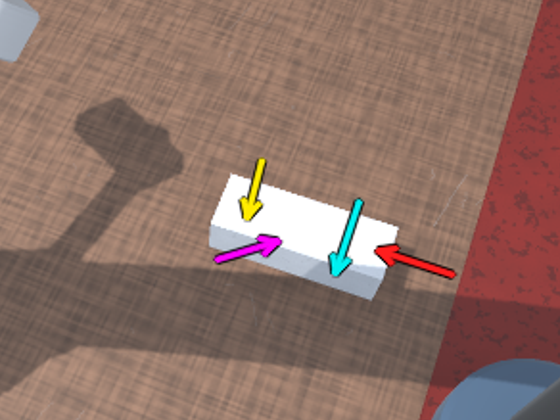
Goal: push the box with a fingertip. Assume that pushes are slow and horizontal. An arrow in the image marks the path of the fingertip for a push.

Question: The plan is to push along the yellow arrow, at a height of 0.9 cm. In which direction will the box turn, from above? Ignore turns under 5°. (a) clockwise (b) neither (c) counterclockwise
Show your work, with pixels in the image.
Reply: The push goes from [261, 160] to [247, 217].
In the image, it goes mostly down.
The center of mass is at [301, 236].
The push's line passes left of the center of mass.
Pushing down, left of the center of mass, turns it counterclockwise.
Answer: c
